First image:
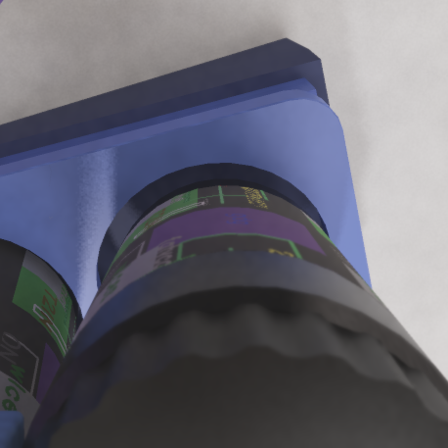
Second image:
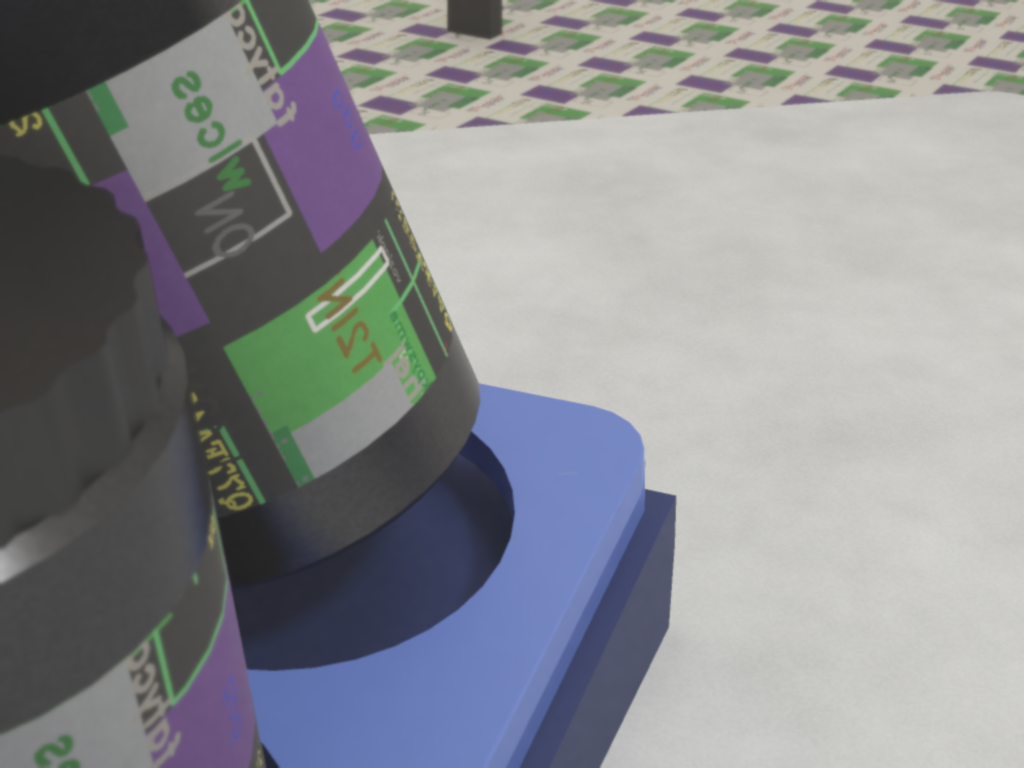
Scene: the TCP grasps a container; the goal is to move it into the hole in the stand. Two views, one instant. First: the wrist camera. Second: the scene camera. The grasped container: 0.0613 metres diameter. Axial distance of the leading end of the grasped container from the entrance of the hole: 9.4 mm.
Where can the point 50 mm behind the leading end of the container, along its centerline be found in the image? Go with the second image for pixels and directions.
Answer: (156, 190)
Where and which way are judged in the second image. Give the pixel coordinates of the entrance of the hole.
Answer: (304, 516)
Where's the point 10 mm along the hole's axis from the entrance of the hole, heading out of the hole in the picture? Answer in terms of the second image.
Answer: (297, 467)
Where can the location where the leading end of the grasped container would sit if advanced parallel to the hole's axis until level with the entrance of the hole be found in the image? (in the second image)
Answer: (309, 511)
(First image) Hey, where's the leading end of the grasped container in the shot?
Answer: (225, 292)
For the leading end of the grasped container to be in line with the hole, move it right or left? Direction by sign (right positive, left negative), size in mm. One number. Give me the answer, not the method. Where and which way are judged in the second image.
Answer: -0.9
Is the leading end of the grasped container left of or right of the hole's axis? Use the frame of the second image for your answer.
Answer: right
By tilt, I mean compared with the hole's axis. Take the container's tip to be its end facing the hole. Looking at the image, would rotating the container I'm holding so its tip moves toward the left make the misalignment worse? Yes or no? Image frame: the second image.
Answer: No
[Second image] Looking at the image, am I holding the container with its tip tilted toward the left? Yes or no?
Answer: No
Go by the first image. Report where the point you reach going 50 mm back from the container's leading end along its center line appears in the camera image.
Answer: (235, 381)
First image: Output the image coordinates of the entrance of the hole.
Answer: (215, 272)
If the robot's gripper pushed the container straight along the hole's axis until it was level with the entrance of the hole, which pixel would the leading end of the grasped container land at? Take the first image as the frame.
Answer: (220, 271)
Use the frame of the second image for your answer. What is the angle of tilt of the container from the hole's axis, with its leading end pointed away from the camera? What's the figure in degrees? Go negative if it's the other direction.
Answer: -8
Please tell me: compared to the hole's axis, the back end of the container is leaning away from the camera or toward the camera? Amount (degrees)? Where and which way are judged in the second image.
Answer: away, 8 degrees
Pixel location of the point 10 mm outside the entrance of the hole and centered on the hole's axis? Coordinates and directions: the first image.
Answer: (220, 294)
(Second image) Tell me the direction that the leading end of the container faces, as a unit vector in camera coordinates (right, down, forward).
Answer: [0.35, 0.80, 0.48]
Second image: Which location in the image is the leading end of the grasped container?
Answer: (302, 465)
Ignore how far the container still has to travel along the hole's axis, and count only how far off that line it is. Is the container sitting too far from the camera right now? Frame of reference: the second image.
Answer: Yes
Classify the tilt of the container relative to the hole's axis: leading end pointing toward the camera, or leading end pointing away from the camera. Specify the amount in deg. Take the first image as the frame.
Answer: away, 19 degrees
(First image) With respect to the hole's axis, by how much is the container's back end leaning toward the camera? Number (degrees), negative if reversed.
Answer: 19
